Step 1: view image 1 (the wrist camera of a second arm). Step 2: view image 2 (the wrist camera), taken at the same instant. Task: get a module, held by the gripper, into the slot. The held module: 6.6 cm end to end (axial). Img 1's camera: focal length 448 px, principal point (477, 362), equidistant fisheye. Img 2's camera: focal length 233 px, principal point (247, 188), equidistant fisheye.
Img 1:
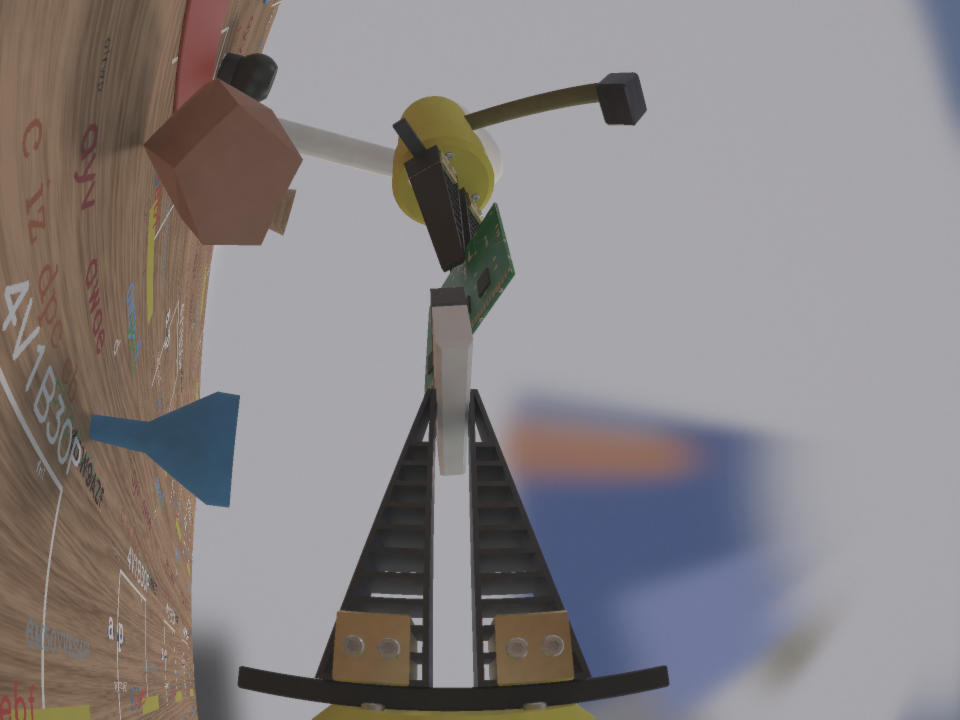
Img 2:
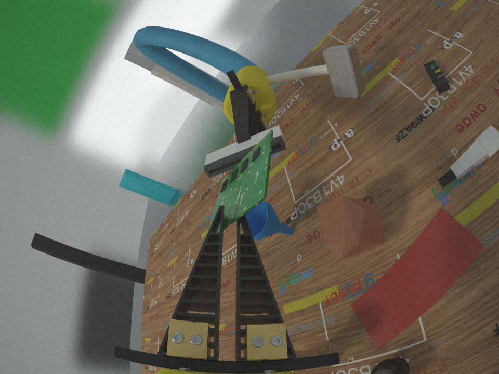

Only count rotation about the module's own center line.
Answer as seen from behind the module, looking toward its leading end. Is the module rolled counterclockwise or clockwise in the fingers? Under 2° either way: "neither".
Clockwise

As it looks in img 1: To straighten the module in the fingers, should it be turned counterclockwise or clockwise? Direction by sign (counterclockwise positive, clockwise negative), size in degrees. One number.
-32

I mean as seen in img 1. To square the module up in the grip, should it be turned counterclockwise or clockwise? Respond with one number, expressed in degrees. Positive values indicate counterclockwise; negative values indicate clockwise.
-32

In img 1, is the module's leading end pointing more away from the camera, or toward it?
Toward

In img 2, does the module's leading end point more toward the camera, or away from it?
Away

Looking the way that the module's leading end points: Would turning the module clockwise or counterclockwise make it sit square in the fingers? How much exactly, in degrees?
32° counterclockwise
